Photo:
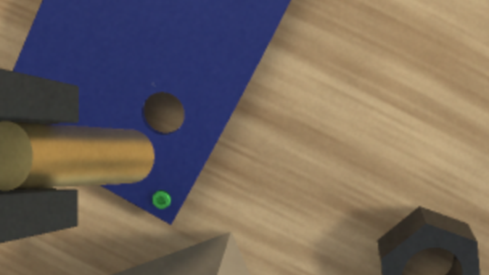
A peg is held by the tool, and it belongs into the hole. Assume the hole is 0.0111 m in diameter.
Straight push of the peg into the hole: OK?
No. Tilt the peg's back end 16 deg right and 13 deg down in the image, pivoting on its tip. Shift the peg 1.1 mm left and 0.5 mm up in the image. Then guide it straight in.
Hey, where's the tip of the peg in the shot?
(130, 156)
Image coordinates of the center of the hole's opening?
(162, 113)
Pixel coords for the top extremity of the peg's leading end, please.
(134, 129)
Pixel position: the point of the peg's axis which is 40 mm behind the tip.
(8, 155)
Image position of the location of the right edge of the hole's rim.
(184, 115)
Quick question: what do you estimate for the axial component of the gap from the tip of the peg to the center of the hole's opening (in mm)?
39.6 mm
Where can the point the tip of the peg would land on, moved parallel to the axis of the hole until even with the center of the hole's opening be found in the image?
(166, 115)
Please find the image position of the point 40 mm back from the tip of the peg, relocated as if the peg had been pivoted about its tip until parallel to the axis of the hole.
(68, 223)
